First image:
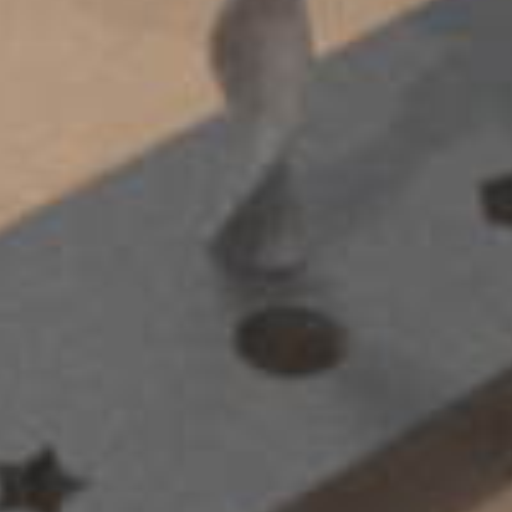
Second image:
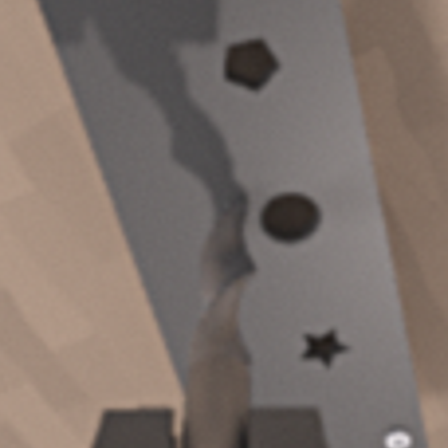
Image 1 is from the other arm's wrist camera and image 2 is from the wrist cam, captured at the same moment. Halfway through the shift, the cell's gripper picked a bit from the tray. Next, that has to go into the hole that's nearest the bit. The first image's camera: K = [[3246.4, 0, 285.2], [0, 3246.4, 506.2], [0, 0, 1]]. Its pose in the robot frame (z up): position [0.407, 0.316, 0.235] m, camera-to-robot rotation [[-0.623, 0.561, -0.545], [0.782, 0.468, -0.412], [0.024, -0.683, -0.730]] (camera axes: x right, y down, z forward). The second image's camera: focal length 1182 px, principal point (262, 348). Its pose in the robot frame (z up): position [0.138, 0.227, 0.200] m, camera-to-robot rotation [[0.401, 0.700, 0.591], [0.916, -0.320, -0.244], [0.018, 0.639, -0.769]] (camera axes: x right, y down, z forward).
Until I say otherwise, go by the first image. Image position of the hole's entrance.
(291, 337)
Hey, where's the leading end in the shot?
(256, 254)
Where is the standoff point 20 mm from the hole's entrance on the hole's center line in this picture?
(297, 165)
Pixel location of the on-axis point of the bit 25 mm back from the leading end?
(259, 28)
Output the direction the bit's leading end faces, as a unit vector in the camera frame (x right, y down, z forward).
[-0.01, 0.72, 0.70]
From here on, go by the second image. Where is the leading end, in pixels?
(232, 217)
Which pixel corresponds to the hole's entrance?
(290, 219)
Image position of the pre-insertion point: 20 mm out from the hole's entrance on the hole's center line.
(295, 291)
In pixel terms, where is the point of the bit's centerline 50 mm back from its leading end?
(215, 423)
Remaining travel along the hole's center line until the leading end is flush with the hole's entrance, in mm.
1.5 mm
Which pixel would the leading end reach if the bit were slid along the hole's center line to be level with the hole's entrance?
(232, 212)
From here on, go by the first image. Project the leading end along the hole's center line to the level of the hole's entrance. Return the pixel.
(256, 266)
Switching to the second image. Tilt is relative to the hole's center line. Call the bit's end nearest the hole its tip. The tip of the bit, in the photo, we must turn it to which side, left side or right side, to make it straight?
left
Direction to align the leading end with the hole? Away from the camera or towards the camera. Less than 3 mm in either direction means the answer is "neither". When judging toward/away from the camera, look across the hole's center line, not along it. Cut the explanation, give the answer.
neither
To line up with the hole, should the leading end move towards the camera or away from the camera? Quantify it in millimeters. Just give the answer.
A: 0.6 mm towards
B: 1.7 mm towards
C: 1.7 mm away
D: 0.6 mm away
C
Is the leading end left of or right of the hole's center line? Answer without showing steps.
left
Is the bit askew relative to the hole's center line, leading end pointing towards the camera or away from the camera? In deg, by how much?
away, 1 degree
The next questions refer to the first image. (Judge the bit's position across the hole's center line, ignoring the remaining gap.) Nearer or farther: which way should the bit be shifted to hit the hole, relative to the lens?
Nearer
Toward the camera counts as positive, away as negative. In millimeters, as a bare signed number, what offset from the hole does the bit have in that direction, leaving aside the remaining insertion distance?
-9.0
